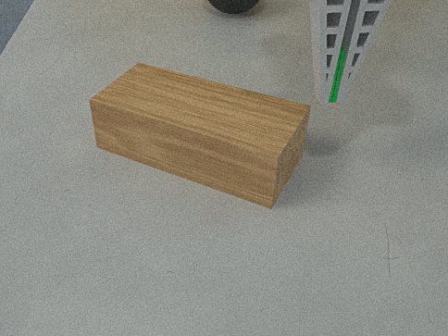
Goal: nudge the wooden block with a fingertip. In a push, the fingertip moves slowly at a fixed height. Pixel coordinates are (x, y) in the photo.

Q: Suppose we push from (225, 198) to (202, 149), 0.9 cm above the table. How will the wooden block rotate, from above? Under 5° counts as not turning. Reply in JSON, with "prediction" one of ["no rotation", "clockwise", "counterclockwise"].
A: {"prediction": "counterclockwise"}
